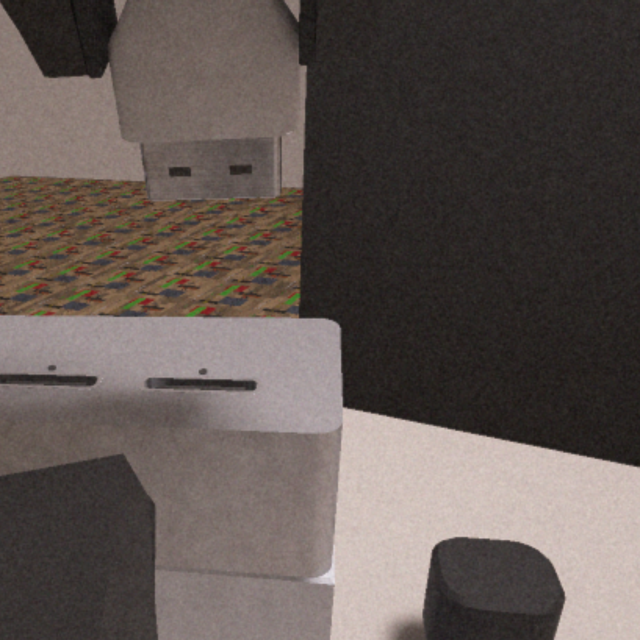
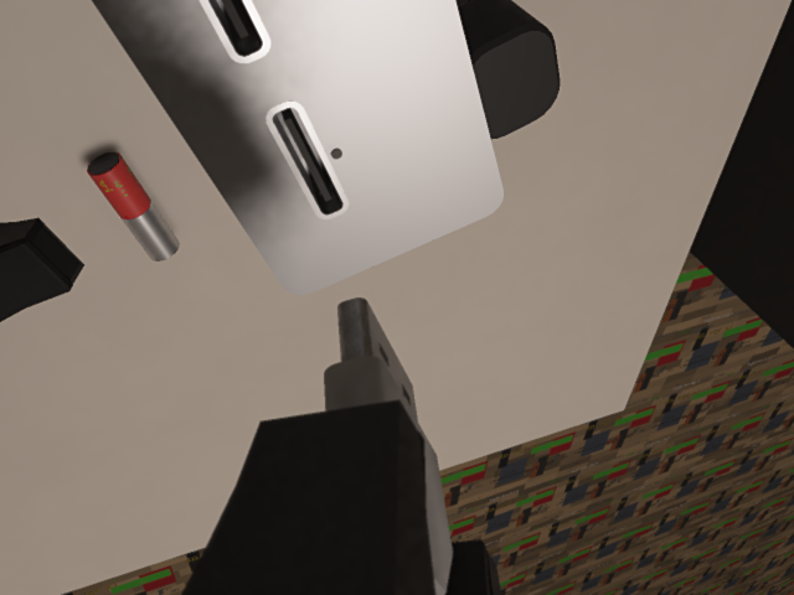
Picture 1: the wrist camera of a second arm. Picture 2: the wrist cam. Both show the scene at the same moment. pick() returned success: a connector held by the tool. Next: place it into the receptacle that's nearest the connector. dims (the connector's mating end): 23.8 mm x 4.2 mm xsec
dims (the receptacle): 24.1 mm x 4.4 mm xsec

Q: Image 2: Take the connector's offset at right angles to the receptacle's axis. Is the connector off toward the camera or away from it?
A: away
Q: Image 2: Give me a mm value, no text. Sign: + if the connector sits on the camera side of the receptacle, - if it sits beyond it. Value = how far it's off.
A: -4.7
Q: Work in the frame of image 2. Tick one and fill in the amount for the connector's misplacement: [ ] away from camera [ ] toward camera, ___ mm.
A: Away from camera, 4.7 mm
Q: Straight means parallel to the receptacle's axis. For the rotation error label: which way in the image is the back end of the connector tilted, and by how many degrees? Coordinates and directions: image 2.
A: Left, 10°
